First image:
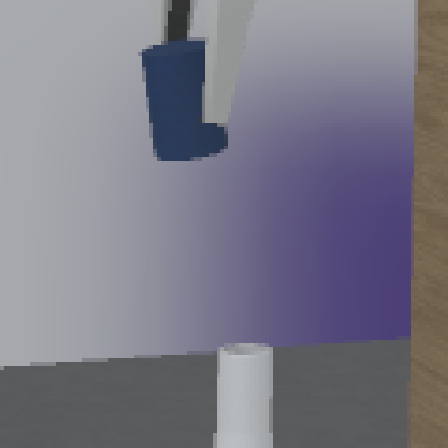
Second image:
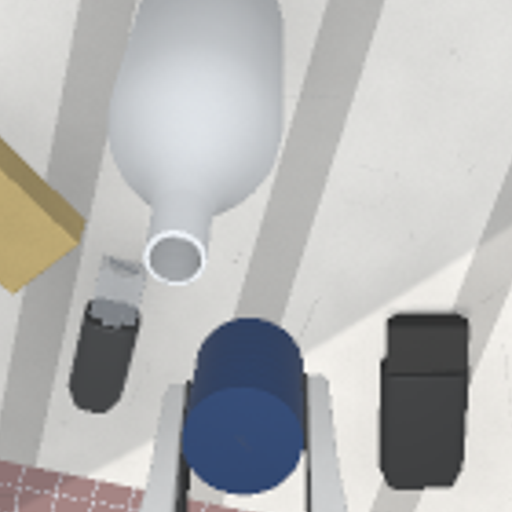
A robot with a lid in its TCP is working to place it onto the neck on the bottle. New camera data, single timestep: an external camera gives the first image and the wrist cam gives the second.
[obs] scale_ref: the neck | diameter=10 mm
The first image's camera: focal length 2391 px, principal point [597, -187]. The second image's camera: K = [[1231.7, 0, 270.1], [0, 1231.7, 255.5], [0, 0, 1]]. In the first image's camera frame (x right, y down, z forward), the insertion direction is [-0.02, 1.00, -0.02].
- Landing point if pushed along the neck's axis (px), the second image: [255, 231]
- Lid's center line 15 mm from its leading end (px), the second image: [244, 420]
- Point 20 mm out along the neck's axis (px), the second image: [164, 330]
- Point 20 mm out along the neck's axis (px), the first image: [247, 241]
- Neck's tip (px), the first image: [245, 349]
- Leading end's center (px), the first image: [191, 151]
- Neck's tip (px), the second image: [175, 259]
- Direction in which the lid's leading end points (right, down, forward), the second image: [0.03, -0.35, 0.94]
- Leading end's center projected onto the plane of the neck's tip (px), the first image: [188, 340]
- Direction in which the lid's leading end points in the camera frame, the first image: [0.11, 0.99, 0.11]
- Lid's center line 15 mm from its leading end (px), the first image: [181, 74]
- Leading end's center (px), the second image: [249, 366]
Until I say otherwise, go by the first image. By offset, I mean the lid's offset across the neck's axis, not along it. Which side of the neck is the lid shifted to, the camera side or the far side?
The far side, 8.5 mm.
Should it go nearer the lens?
Yes
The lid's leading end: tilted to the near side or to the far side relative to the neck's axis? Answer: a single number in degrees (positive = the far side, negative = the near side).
6
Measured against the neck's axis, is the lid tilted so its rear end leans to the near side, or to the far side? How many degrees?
6° to the near side
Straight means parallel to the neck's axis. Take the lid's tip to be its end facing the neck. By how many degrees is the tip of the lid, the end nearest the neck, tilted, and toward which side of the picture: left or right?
8° to the right
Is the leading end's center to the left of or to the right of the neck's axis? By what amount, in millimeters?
10.6 mm left
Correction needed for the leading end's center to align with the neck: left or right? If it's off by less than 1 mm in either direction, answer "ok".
Right
